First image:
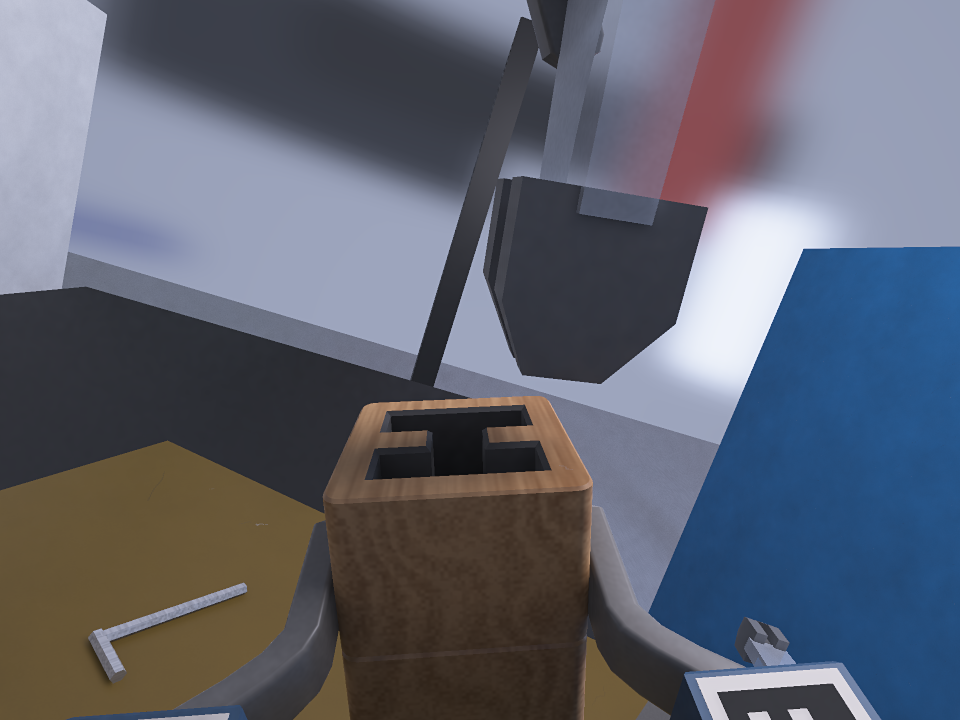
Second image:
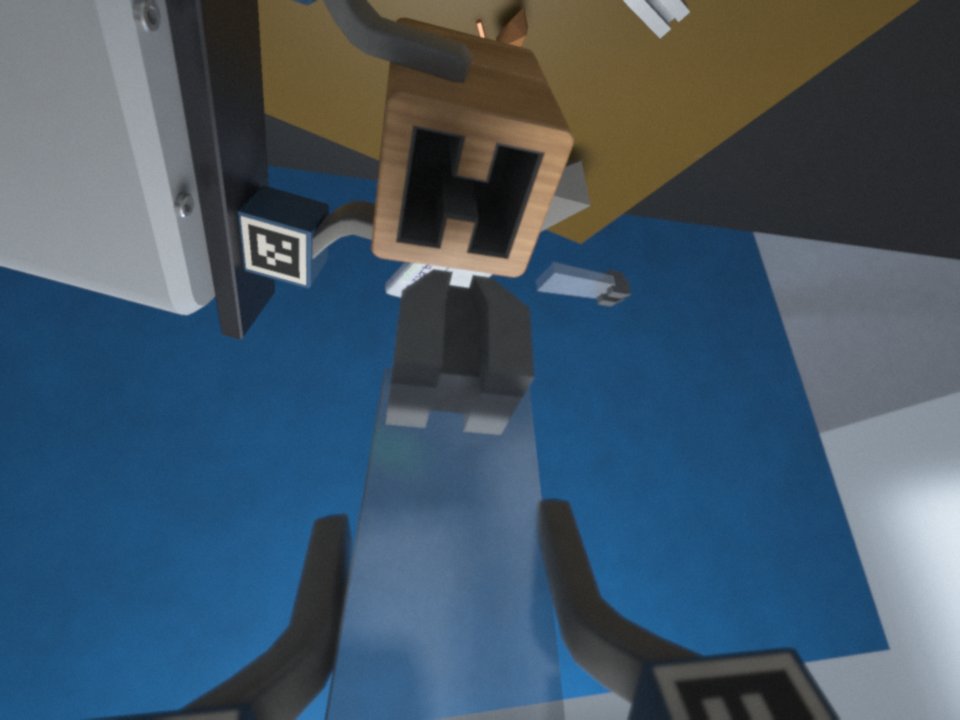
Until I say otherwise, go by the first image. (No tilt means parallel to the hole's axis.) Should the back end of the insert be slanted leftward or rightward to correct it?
It should be slanted leftward.
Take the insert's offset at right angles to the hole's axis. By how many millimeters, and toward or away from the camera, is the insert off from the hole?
2 mm away from the camera.
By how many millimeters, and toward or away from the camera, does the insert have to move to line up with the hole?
2 mm toward the camera.
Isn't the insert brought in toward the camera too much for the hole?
No
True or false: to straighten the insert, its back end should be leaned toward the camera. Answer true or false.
false
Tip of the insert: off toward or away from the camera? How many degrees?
Away, 2°
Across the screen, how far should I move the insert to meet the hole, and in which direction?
15 mm to the left
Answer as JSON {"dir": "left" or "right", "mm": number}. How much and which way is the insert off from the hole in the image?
{"dir": "right", "mm": 15}
